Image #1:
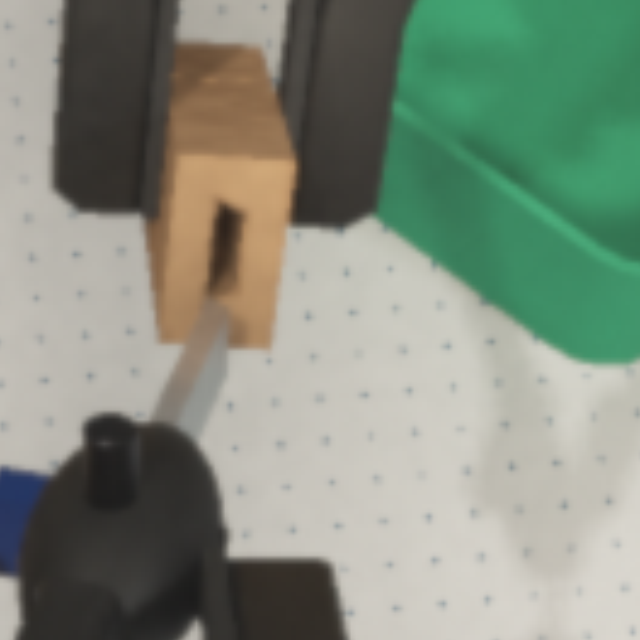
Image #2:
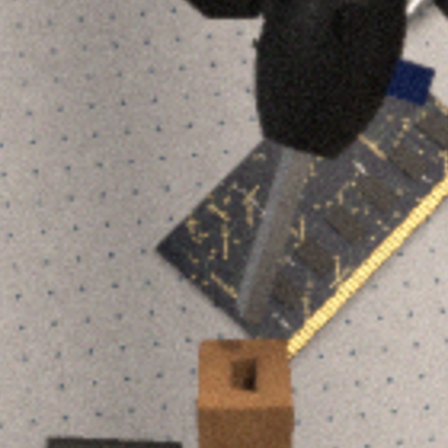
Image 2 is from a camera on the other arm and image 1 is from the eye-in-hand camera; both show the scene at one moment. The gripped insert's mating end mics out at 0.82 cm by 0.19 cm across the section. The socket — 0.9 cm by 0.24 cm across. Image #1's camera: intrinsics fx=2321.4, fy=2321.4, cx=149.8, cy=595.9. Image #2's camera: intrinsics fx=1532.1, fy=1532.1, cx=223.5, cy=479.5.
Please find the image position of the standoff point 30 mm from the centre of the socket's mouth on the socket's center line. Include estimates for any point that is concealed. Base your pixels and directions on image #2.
(242, 79)
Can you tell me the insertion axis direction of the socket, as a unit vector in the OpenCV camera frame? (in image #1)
[-0.05, -0.52, 0.85]
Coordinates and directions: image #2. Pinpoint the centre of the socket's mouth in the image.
(244, 371)
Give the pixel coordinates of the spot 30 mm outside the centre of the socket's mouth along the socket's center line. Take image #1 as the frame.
(259, 422)
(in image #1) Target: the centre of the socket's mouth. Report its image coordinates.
(225, 254)
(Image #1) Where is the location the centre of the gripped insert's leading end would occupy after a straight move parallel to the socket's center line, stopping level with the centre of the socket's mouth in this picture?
(214, 317)
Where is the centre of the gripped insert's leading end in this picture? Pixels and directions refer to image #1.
(218, 338)
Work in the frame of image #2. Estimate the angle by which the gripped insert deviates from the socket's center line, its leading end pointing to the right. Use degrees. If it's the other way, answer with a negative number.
-18
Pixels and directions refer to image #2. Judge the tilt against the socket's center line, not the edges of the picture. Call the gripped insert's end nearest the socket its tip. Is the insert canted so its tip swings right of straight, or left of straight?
Left
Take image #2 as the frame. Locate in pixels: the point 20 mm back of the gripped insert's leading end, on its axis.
(305, 126)
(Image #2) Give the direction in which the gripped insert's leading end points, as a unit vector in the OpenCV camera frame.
[-0.29, 0.91, 0.29]
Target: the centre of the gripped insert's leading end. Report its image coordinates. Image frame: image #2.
(246, 313)
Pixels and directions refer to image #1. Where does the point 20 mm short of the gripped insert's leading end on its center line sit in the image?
(152, 484)
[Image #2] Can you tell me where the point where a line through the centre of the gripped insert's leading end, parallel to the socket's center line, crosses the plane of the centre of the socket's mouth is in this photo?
(246, 349)
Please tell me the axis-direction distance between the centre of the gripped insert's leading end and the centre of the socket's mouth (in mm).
4.1
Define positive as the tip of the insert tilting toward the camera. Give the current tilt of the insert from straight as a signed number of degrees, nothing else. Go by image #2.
11
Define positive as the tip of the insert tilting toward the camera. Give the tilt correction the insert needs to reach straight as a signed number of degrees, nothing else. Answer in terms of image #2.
-11
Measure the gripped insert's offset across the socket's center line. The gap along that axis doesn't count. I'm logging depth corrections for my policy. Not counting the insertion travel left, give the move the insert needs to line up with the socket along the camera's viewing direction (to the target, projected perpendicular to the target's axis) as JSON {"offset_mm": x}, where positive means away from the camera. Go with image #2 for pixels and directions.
{"offset_mm": -5.6}
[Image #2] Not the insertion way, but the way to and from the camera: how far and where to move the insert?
5.6 mm closer to the camera
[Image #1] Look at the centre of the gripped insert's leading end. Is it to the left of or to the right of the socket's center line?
Left
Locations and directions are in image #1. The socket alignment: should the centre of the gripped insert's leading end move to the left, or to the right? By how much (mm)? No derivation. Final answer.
1.9 mm right
